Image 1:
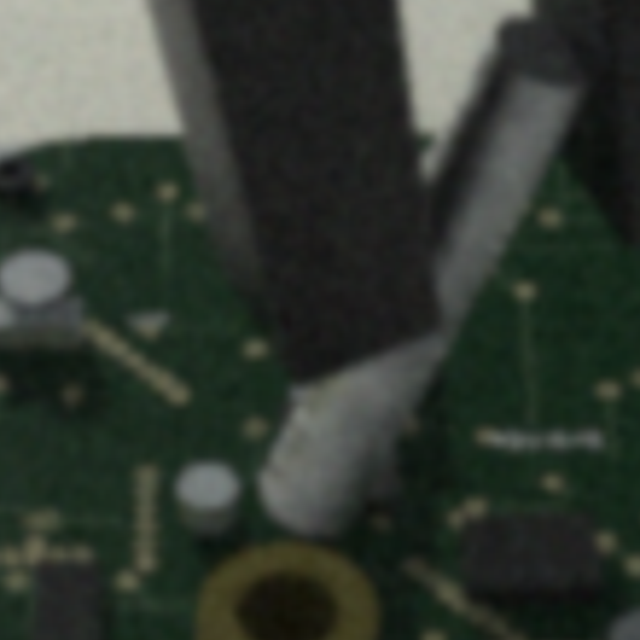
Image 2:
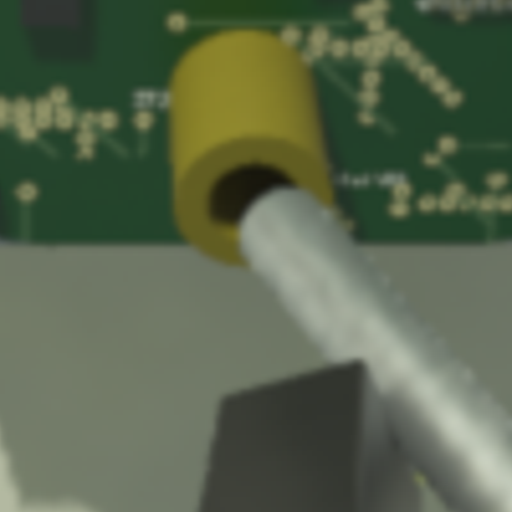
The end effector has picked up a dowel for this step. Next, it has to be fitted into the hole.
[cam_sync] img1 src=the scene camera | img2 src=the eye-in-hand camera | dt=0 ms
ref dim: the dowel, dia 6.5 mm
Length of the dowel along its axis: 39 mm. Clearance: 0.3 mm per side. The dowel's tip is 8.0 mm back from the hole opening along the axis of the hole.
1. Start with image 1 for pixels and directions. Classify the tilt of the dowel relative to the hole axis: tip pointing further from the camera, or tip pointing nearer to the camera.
nearer
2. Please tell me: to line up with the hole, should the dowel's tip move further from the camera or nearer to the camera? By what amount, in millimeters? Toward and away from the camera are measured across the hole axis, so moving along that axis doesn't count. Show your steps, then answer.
Image 1: tip at (307, 497), hole at (287, 611)
Image 2: tip at (281, 229), hole at (253, 202)
Let g be the gap along the axis, d the offset away from image 1's camera, and s the offset to the right in image 1
s ≈ 1.3 mm
In image 1 it looks 7.5 mm out along the axis: 0.64 g + 0.77 d = 7.5
In image 2 it looks 2.1 mm out along the axis: 0.56 g - 0.82 d + 0.13 s = 2.1
Solving: g = 8.0 mm, d = 3.1 mm
So: nearer, 3.1 mm
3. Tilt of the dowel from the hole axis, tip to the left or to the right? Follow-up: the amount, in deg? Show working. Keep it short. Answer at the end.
Tip at (307, 497)
30 mm back along its center line: (485, 164)
If it were straight, that would be at (310, 162)
The difference has a component of 176.2 px to the right
At about 16.89 px/mm, that's 176.2 / 16.89 = 10.4 mm
Its rear end leans asin(10.4 / 30) = 20° that way, so its tip points to the left
So: left, 20 degrees
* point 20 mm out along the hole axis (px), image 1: (287, 407)
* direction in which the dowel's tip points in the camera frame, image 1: [-0.30, 0.64, 0.71]
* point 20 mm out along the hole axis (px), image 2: (270, 370)
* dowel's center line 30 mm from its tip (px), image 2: (483, 468)
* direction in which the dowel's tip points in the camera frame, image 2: [-0.49, -0.33, 0.81]
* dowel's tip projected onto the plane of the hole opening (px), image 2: (273, 167)
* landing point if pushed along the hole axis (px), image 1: (306, 576)
